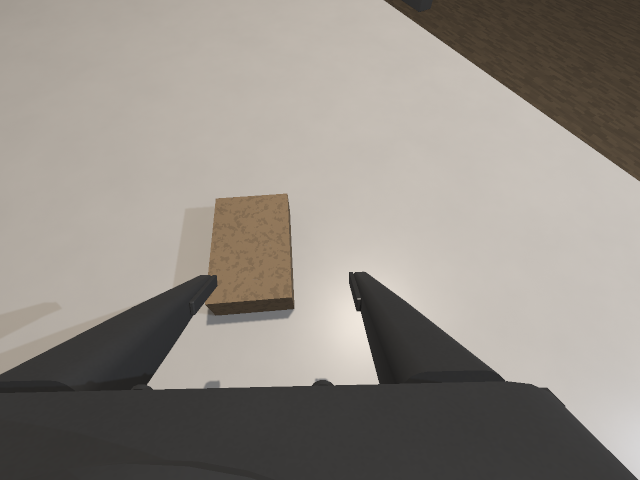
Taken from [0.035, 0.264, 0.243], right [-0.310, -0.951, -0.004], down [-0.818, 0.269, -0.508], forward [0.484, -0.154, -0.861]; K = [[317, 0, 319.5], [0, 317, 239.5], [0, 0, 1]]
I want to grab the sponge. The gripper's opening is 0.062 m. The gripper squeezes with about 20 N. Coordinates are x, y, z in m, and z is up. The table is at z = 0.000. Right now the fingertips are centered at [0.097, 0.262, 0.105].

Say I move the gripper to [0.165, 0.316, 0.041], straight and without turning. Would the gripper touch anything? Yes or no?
No
